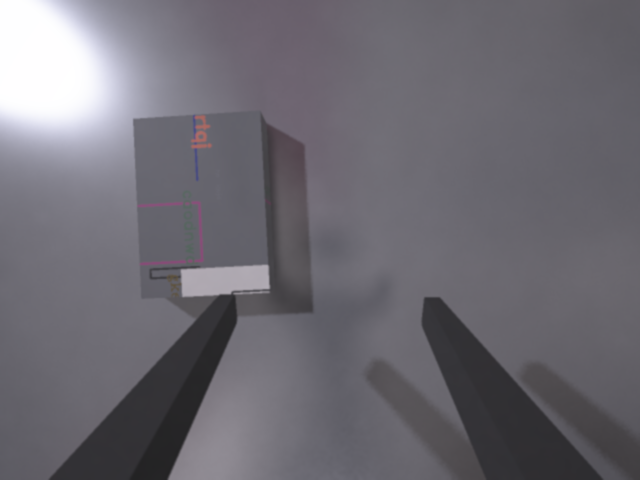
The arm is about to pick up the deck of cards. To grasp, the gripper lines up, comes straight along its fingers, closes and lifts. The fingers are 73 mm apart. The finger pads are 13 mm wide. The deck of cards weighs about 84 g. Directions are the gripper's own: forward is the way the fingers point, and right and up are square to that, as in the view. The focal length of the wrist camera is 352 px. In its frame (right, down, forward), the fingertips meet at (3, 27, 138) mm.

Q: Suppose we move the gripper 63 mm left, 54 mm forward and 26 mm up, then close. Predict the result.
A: It's held firmly, and lifts cleanly.

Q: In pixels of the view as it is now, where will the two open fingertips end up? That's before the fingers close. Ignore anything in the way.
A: (139, 209) and (279, 210)

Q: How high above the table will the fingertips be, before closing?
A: 10 mm
